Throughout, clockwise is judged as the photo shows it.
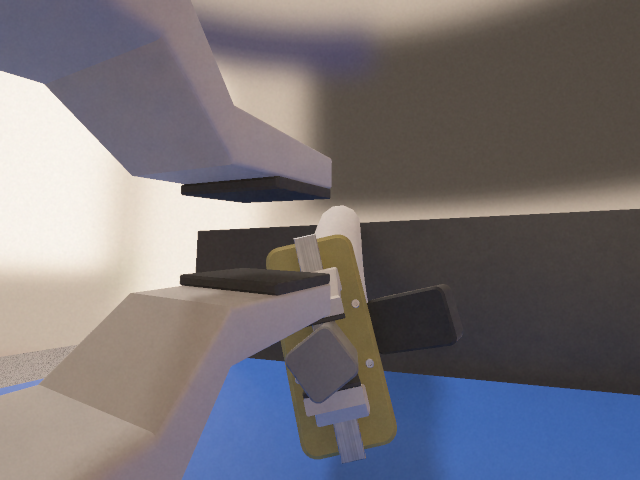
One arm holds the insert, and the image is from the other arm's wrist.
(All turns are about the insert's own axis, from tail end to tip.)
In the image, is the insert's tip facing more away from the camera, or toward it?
Toward

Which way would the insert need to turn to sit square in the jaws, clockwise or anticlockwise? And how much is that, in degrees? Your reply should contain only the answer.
25° clockwise
